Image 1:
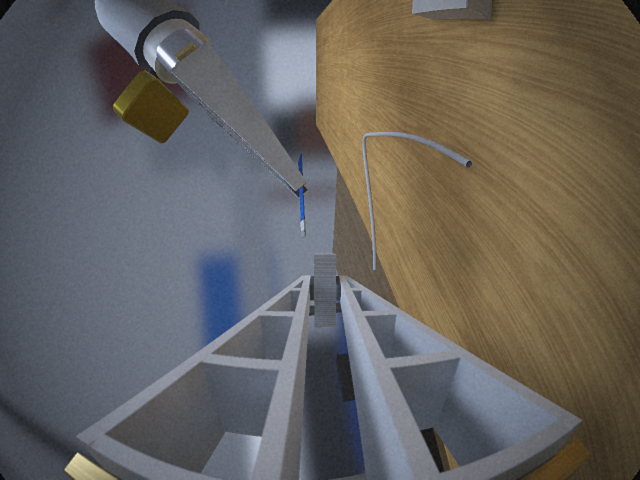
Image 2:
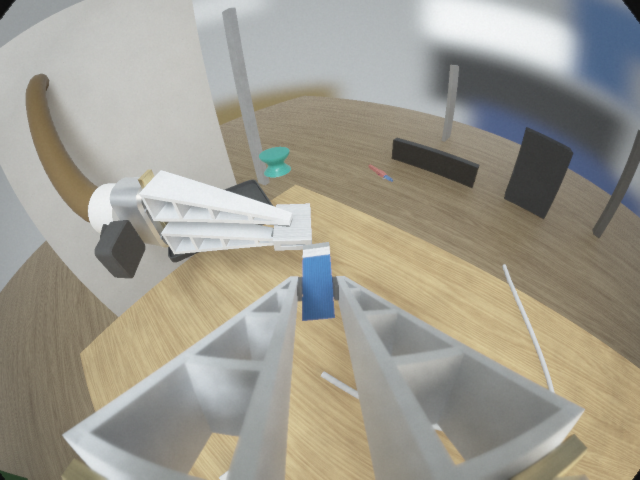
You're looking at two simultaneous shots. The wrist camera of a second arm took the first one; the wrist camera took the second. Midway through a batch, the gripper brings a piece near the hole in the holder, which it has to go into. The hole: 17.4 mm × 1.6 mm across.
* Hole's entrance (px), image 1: (324,253)
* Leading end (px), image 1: (303,236)
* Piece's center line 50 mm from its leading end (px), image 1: (300,160)
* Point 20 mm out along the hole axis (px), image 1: (324,218)
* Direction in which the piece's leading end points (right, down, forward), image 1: [0.05, 1.00, 0.01]
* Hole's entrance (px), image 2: (292,245)
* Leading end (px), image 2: (316,244)
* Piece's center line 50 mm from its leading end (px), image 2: (318,315)
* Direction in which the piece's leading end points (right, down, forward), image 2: [-0.03, -0.73, 0.68]
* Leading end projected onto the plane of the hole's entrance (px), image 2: (315,232)
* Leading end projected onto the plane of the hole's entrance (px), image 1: (303,253)
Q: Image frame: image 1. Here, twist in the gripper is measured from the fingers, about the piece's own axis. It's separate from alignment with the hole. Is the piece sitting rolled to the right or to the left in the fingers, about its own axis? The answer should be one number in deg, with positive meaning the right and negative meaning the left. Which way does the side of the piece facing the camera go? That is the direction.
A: +11
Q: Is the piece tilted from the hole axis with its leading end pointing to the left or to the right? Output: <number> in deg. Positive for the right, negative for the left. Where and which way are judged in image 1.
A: +3
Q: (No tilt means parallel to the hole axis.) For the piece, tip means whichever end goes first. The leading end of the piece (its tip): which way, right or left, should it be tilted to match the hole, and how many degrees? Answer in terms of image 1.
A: Left, 3°
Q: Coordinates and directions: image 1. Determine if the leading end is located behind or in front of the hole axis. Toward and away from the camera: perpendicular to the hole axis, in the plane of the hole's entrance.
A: Behind
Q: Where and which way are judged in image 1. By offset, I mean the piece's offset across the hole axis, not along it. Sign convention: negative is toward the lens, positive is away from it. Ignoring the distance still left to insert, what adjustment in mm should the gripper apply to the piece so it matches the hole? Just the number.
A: -16
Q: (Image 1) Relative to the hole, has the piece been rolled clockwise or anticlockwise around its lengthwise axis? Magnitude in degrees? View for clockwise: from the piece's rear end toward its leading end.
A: Anticlockwise, 11 degrees
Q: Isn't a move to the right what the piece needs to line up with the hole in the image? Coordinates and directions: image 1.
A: Yes
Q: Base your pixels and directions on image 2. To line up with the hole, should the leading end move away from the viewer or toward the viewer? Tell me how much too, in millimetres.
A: Away, 13 mm
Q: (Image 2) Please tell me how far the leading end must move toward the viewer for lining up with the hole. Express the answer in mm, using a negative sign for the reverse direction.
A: -13
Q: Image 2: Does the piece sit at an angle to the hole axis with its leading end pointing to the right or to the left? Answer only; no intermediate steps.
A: Right
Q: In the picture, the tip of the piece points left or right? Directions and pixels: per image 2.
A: right
